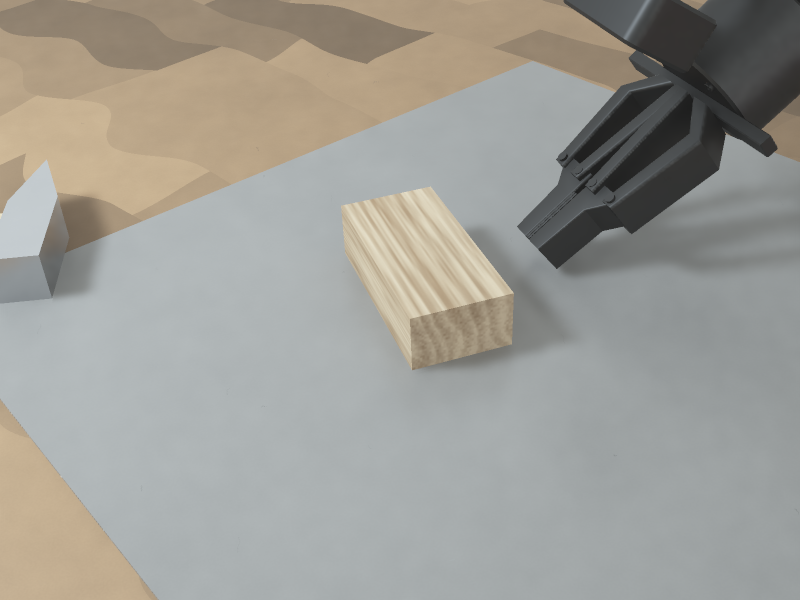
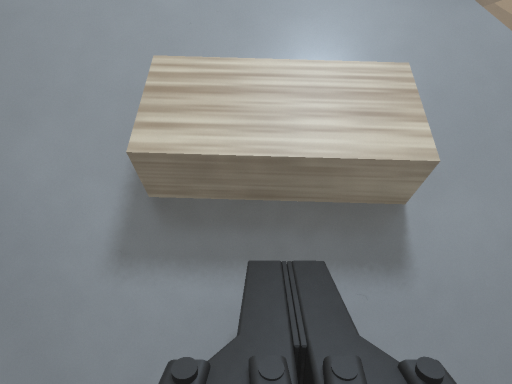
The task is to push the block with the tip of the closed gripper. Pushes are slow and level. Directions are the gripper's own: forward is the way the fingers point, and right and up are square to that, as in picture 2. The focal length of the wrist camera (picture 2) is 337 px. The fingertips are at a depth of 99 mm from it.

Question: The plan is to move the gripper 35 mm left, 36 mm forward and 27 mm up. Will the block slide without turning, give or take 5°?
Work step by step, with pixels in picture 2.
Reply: The push goes from (285, 286) to (181, 160).
In picture 2, it goes mostly up.
The center of mass is at (279, 129). Projected to the push's height, it's at (278, 134).
The push's line passes left of the center of mass.
Pushing up, left of the center of mass, turns it clockwise.
Answer: No.

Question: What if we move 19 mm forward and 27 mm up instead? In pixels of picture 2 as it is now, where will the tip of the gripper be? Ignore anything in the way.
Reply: (283, 179)
